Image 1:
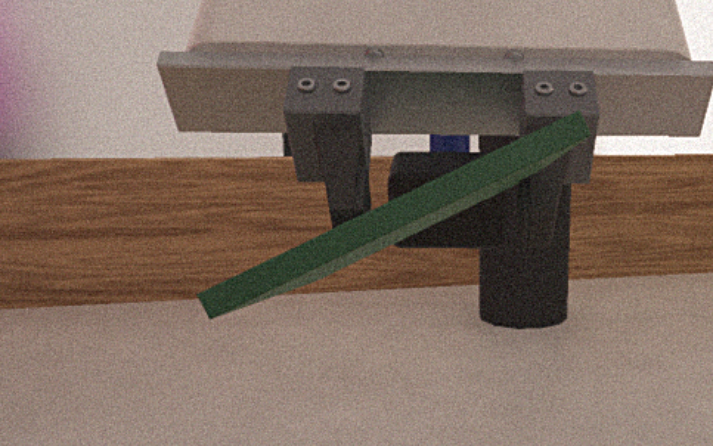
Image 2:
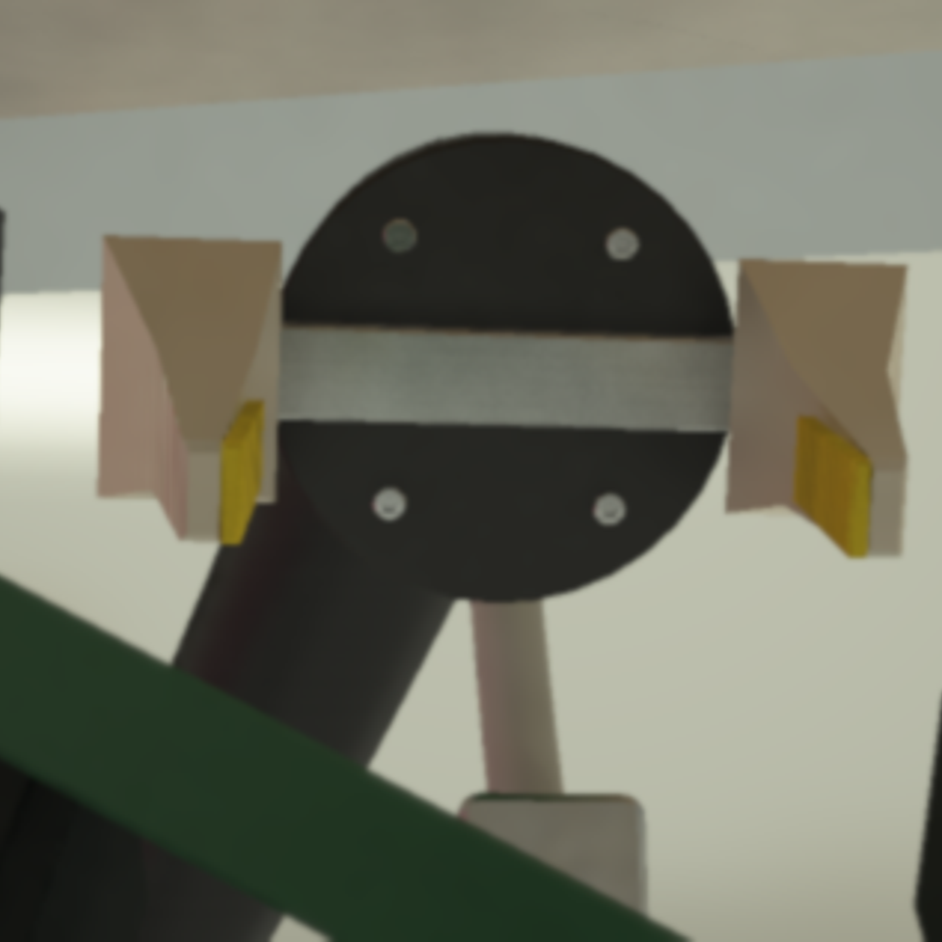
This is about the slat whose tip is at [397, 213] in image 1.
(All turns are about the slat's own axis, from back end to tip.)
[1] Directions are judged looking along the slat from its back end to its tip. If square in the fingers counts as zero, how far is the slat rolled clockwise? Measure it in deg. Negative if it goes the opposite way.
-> 26
